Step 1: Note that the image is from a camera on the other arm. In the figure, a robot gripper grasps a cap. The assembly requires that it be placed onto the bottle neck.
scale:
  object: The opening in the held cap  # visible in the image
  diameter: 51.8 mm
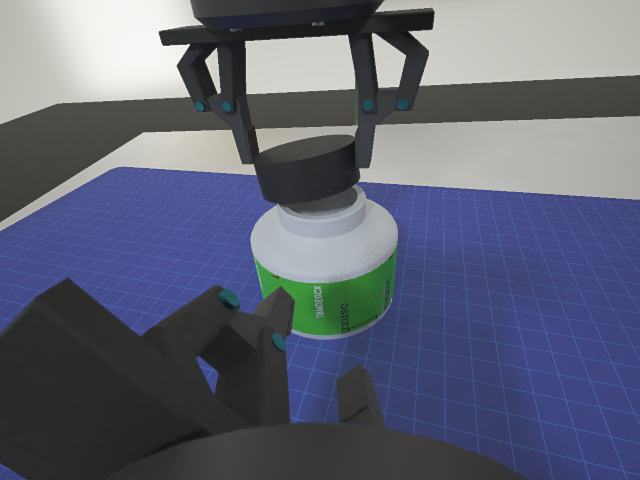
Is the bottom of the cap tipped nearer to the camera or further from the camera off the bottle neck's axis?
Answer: Nearer
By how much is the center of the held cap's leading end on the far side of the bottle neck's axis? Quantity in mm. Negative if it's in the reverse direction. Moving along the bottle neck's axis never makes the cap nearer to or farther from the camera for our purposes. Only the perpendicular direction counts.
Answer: 0.8
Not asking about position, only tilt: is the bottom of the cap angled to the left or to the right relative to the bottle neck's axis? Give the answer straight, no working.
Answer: Right
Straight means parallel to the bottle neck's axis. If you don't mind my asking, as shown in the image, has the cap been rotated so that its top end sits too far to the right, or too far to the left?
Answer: Its top end sits 6.6° too far to the left.
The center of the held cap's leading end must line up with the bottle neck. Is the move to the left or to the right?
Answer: Right
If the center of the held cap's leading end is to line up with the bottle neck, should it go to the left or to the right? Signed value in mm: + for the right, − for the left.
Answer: 5.1
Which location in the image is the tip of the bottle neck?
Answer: (320, 196)
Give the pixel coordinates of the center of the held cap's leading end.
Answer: (311, 184)
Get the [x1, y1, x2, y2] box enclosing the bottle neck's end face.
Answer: [278, 177, 363, 219]
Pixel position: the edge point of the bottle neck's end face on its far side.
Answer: (319, 177)
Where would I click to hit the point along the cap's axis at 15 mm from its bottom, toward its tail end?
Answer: (305, 158)
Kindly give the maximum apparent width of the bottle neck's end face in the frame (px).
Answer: 85
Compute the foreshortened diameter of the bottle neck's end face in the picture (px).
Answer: 42
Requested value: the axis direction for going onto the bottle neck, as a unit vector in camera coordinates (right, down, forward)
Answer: [0.07, 0.81, 0.59]
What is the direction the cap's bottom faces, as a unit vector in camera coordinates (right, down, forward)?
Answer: [0.19, 0.88, 0.44]
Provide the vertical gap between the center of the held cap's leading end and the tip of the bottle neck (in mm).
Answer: 7.5
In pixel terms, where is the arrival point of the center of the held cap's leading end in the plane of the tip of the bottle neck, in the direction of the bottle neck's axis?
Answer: (312, 196)
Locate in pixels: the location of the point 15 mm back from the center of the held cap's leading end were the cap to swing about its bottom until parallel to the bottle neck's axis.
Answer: (308, 159)
